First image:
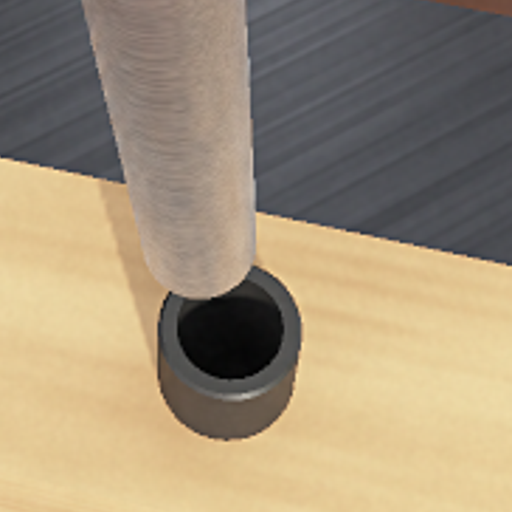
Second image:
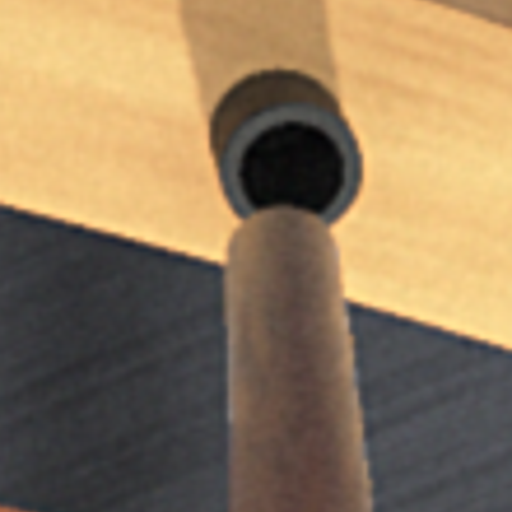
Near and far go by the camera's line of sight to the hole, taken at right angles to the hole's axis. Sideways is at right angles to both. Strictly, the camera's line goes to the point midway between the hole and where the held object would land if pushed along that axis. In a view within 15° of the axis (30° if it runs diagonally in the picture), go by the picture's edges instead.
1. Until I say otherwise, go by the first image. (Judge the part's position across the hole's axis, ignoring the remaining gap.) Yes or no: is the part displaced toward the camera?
Yes
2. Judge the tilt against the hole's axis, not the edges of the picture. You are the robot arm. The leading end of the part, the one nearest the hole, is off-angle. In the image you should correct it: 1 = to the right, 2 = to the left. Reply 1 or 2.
2
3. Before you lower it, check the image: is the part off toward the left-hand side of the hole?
Yes
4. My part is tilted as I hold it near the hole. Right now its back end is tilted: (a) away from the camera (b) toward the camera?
b
